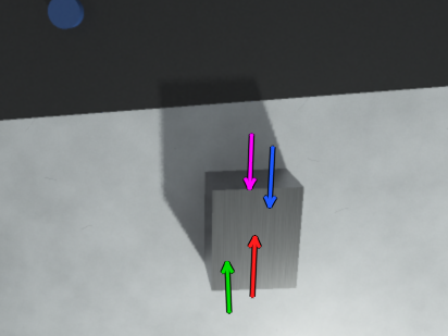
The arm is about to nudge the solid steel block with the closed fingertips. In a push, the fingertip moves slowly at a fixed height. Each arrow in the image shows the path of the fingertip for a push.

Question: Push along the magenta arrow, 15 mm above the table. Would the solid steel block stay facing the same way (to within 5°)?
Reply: Yes
